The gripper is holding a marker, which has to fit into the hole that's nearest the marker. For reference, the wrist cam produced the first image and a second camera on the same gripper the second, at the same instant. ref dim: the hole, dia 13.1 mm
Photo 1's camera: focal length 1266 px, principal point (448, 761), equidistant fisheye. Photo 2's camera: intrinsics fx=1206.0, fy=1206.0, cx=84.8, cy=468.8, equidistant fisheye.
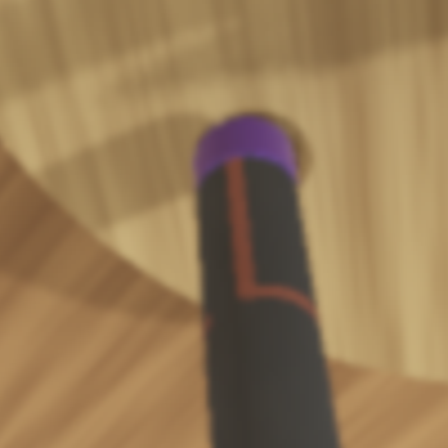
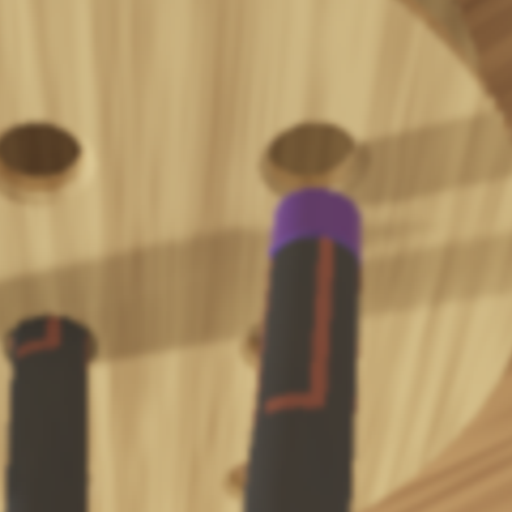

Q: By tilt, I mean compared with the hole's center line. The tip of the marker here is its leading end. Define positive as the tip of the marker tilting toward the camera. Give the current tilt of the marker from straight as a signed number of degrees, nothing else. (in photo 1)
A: -3

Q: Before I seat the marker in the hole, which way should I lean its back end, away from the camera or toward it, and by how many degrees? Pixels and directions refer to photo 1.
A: Away from the camera, by 3 degrees.

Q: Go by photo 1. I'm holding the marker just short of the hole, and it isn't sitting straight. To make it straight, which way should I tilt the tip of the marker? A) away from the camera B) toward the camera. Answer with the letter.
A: B

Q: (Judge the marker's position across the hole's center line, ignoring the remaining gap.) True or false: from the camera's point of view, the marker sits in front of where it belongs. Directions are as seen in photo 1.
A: True

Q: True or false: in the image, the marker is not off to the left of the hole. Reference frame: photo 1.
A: False

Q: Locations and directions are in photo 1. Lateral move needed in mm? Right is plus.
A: 1.4 mm

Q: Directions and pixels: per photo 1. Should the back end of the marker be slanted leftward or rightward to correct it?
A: It should be slanted leftward.
